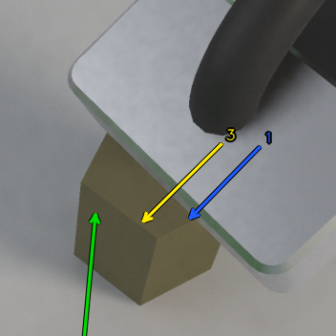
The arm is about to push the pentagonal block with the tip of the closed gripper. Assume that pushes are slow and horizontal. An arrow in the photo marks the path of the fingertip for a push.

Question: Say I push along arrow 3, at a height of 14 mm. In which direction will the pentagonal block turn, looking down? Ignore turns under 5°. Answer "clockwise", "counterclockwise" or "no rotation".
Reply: no rotation
